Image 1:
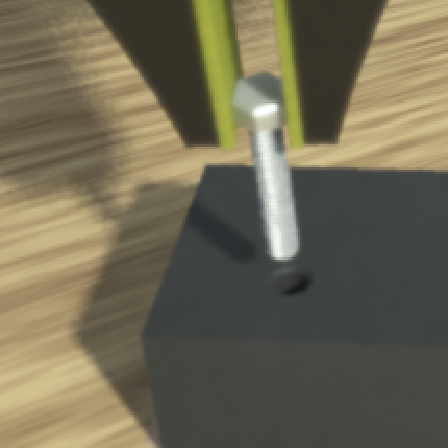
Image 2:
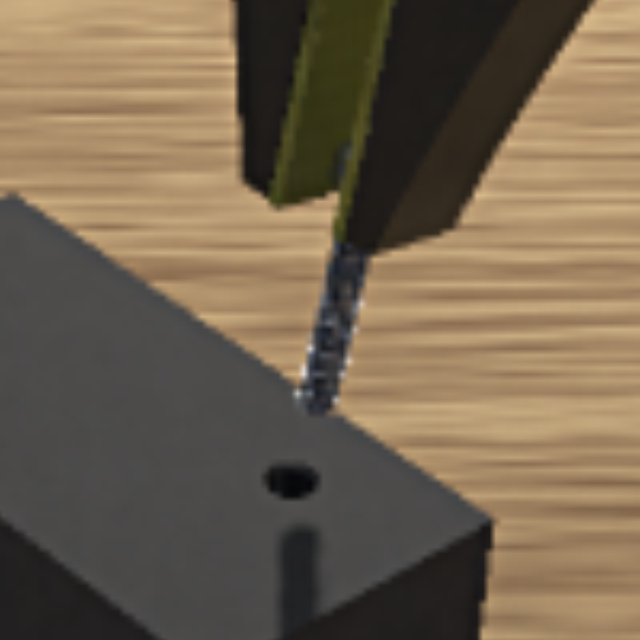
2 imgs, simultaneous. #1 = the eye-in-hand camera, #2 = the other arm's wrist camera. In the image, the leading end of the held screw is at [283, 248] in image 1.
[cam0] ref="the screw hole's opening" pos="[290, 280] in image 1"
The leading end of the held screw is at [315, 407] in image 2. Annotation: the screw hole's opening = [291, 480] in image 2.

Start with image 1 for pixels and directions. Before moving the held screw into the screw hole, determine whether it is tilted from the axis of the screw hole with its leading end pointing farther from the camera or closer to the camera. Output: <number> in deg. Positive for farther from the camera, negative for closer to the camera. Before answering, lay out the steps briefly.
If it were straight, the held screw would be seen about 52° from end-on
It's seen about 40° from end-on
Its rear end leans 52 - 40 = 12° closer to the camera, so its leading end points farther from the camera
Answer: 12
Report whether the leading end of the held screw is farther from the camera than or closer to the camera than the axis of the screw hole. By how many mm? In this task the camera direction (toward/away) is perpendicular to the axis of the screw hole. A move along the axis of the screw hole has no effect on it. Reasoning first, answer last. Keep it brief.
Image 1: leading end at [283, 248], screw hole at [290, 280]
Image 2: leading end at [315, 407], screw hole at [291, 480]
Let g be the gap along the axis, d the offset away from image 1's camera, and s the offset to the right in image 1
s ≈ -0.4 mm
In image 1 it looks 3.1 mm out along the axis: 0.77 g + 0.64 d = 3.1
In image 2 it looks 5.5 mm out along the axis: 0.79 g - 0.52 d + 0.32 s = 5.5
Solving: g = 5.8 mm, d = -2.1 mm
Answer: closer, 2.1 mm
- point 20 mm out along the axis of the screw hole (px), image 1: [272, 108]
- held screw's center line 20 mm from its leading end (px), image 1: [260, 93]
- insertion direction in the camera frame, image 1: [0.01, 0.83, 0.55]
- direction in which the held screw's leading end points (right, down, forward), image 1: [0.00, 0.71, 0.71]
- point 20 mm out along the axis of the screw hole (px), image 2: [308, 254]
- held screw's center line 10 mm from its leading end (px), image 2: [343, 285]
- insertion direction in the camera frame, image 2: [-0.09, 0.80, 0.60]
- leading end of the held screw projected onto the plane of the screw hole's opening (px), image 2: [311, 469]
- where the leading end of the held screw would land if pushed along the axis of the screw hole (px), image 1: [287, 294]
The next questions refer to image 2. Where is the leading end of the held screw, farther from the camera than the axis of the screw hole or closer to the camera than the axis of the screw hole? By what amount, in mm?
farther, 1.5 mm
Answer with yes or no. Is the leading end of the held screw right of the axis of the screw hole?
yes
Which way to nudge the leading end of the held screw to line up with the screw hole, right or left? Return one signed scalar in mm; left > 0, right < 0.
1.4
